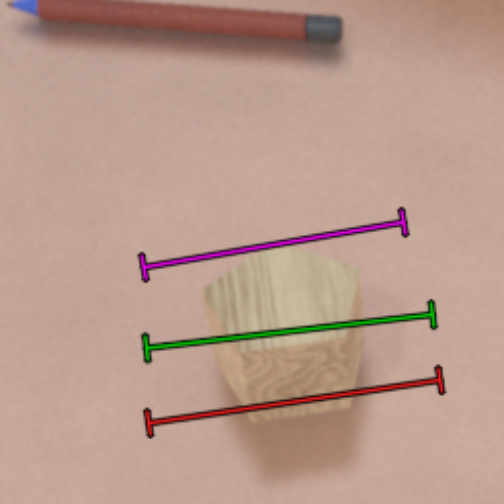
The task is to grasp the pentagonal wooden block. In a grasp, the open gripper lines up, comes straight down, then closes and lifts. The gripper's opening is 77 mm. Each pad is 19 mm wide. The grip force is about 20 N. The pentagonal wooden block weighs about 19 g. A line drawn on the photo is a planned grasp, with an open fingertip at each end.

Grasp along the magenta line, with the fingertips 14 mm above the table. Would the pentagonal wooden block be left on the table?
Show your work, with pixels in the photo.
Open fingertips: [143, 267] and [403, 222]
Way in: clear.
Between the pads: nothing. They close 5 mm to the side of it.
Answer: Yes
